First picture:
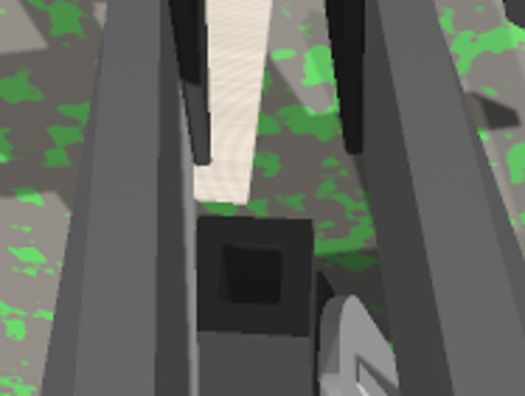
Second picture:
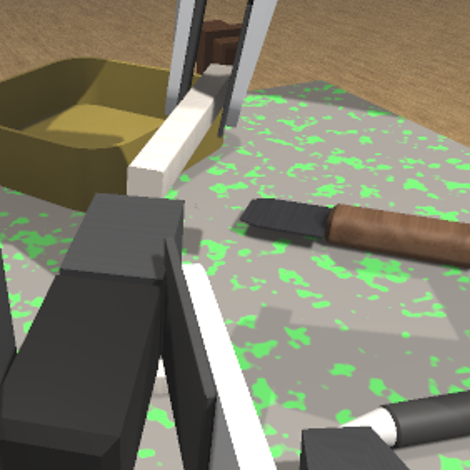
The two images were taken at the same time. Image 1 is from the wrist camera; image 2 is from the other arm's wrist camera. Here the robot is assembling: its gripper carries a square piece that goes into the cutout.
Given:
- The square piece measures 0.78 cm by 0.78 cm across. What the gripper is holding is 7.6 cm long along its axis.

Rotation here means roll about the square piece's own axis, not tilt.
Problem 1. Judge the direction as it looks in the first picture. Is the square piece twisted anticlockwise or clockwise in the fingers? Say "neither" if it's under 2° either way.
clockwise

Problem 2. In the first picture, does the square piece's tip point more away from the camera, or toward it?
away
